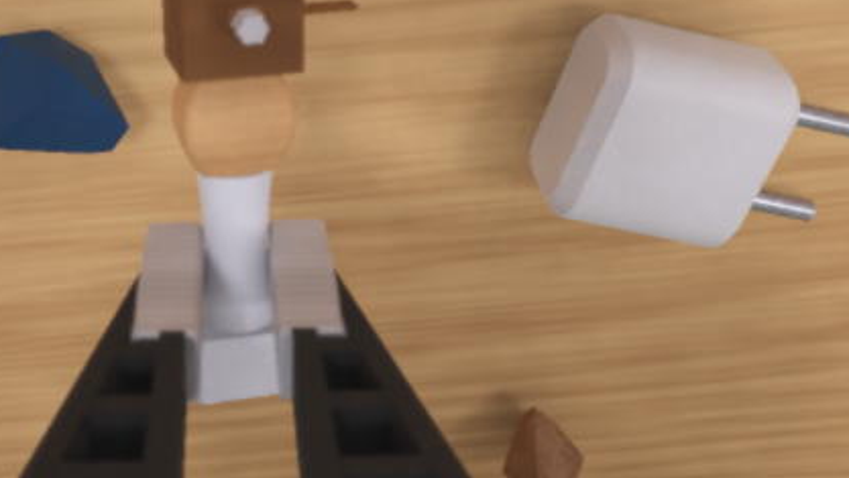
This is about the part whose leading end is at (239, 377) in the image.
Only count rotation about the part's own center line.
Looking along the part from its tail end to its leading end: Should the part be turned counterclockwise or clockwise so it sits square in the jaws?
clockwise
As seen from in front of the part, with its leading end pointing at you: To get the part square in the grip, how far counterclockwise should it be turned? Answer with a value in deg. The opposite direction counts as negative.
12.1
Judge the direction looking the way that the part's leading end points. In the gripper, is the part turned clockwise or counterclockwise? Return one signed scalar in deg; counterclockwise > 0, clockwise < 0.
12.1
